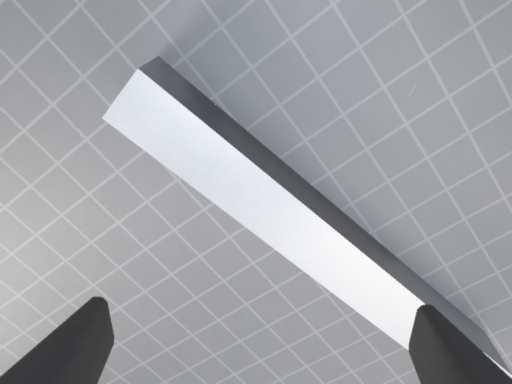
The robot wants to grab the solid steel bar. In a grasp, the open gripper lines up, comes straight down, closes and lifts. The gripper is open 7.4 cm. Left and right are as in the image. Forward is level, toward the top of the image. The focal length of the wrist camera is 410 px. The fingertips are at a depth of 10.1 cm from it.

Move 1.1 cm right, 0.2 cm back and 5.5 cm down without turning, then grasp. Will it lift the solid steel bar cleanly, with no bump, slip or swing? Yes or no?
No

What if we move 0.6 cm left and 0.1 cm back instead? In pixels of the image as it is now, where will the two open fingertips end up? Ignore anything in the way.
(86, 322) and (386, 329)
